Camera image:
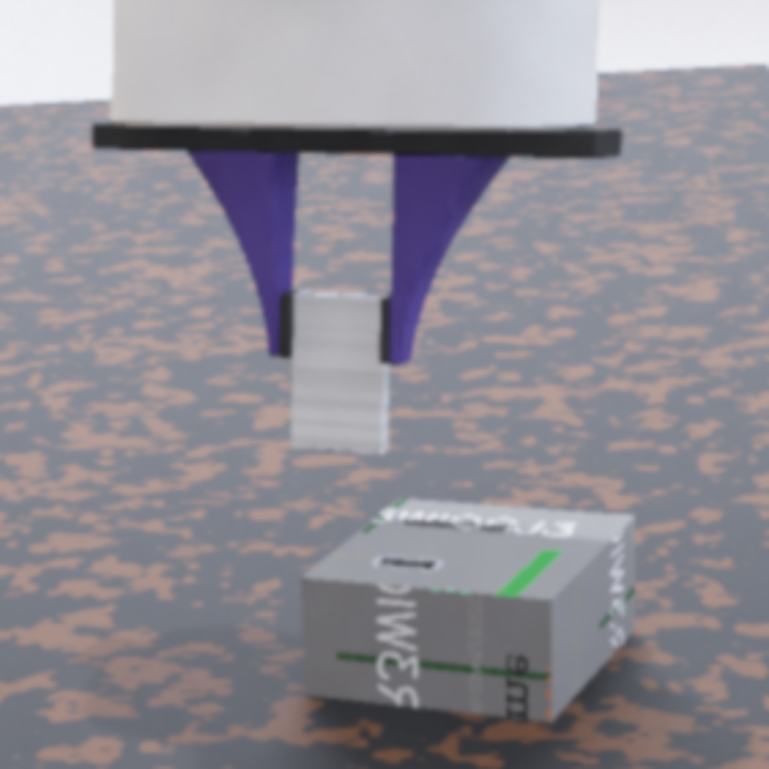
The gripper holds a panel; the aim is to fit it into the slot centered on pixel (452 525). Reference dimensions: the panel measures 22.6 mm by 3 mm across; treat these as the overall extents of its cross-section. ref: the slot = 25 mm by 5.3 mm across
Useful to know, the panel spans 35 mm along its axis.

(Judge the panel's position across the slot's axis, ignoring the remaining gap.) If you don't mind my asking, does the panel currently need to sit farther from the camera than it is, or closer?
closer
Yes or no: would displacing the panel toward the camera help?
Yes
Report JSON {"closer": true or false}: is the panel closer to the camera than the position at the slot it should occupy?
{"closer": false}
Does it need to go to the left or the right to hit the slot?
right
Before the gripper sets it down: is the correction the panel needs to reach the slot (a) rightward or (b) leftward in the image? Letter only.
a
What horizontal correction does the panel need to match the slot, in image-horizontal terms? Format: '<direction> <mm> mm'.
right 25 mm
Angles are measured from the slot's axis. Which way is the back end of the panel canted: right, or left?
It's canted right.
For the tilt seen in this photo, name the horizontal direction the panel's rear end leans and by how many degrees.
Right, 2.8°
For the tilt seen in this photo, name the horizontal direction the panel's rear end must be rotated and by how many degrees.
Left, 2.8°
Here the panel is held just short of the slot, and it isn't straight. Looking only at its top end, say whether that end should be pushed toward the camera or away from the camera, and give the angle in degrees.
Toward the camera, 7.5°
